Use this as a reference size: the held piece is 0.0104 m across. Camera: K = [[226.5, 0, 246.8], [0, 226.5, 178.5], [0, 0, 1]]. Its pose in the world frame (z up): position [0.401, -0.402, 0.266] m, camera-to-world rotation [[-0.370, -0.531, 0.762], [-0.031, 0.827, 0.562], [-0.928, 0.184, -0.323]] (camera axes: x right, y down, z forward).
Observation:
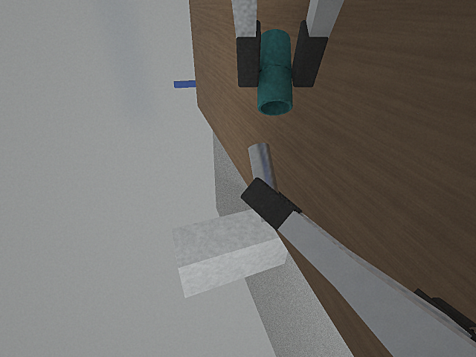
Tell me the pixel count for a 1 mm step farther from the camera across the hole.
1.1
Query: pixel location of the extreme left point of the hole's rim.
(260, 108)
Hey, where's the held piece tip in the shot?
(258, 147)
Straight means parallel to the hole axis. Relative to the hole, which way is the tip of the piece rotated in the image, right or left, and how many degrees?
Left, 10 degrees
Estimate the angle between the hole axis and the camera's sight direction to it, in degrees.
63
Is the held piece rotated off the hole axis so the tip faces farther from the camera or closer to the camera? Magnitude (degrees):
2° farther
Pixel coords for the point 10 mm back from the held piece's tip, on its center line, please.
(262, 166)
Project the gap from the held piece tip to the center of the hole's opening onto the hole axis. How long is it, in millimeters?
13 mm
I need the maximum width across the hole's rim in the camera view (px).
29
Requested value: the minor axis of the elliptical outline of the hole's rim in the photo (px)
14
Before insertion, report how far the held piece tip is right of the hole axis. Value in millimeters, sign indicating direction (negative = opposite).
-8
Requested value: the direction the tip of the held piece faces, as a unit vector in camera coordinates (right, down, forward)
[-0.17, -0.96, 0.22]
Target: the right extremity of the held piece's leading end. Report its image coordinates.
(269, 145)
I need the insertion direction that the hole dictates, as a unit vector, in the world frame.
[0.65, -0.72, -0.24]
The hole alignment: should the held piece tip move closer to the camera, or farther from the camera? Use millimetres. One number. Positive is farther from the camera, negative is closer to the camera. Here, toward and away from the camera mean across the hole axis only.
-13
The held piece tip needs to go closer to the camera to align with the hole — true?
Yes
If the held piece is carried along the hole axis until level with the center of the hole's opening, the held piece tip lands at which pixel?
(258, 121)
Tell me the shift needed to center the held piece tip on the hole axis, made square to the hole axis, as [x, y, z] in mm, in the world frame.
[-11.8, -10.0, -2.0]
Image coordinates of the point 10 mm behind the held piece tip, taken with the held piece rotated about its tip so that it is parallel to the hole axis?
(258, 167)
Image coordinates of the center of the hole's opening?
(275, 108)
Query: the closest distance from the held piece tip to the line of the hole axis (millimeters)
16
